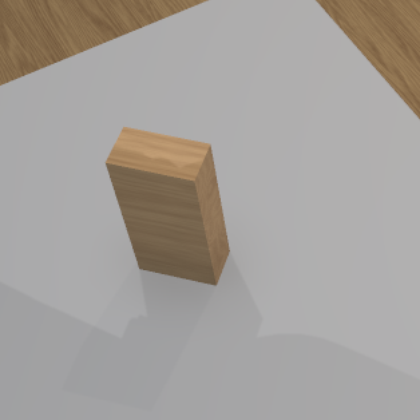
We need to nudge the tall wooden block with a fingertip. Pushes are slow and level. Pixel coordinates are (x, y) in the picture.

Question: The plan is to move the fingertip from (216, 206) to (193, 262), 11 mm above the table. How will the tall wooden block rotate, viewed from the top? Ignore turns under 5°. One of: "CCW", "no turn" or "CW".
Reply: CW

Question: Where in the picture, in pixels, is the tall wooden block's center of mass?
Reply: (172, 210)

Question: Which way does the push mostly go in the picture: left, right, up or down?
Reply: down
